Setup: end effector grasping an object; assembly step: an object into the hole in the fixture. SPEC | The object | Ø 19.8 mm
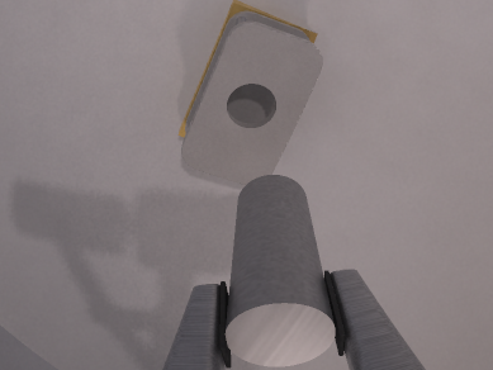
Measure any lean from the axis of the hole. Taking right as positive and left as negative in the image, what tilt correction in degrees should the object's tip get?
-4°

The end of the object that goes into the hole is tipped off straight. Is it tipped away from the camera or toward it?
away

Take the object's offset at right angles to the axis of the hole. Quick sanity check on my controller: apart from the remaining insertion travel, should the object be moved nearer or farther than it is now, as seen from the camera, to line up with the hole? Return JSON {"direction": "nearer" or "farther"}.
{"direction": "nearer"}

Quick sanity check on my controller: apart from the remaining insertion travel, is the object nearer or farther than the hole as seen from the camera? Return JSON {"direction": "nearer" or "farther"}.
{"direction": "farther"}
